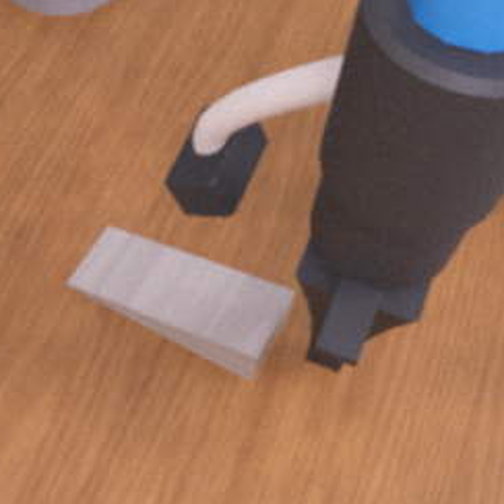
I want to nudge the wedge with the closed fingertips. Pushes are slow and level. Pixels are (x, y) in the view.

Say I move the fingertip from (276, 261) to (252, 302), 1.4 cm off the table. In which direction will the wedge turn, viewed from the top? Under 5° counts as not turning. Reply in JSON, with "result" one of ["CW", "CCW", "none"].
{"result": "CW"}
